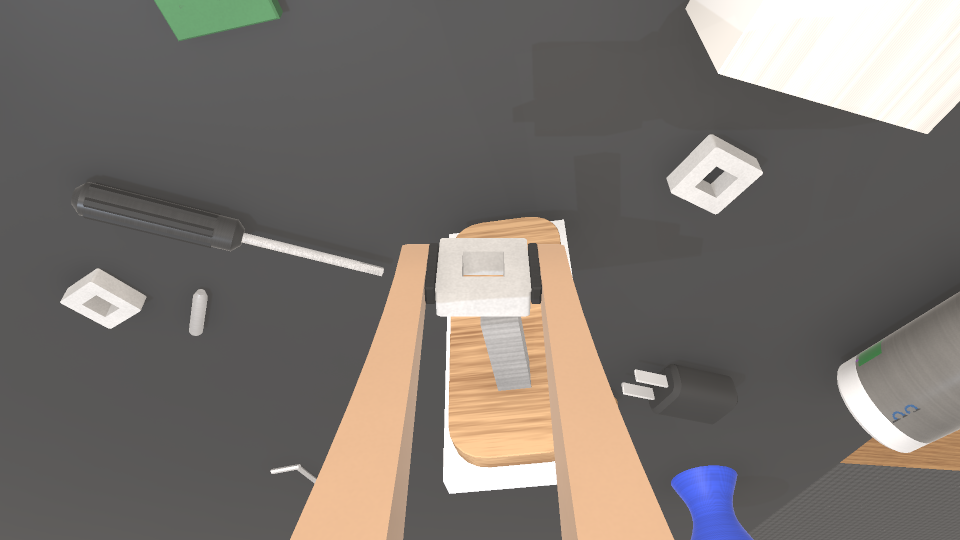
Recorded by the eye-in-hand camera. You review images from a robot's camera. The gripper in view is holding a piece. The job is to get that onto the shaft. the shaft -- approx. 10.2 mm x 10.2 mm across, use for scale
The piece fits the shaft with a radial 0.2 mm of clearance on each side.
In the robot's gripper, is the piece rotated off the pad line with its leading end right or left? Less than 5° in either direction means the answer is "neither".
neither

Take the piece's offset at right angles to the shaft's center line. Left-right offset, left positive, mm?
2.7 mm

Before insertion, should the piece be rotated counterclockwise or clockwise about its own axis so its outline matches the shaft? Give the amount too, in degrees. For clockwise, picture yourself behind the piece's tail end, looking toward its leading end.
0°

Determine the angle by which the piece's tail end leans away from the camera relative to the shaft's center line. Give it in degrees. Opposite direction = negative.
9

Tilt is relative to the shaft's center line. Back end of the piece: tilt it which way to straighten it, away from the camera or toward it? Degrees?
Toward the camera, 9°

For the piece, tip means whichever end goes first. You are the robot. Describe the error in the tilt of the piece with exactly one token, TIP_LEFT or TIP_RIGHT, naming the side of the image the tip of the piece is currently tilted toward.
TIP_LEFT

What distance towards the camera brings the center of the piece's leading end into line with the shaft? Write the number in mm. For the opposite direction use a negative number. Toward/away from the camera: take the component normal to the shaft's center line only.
0.5

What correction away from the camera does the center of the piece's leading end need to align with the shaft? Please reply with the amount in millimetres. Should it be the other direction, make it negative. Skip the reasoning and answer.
-0.5
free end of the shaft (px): (498, 308)
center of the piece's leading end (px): (483, 287)
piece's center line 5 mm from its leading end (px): (483, 272)
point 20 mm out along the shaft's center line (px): (487, 259)
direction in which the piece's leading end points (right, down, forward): [0.00, 0.79, 0.61]
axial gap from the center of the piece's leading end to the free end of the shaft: 9.5 mm
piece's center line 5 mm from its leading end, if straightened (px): (480, 275)
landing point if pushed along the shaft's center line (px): (488, 309)
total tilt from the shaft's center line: 14°
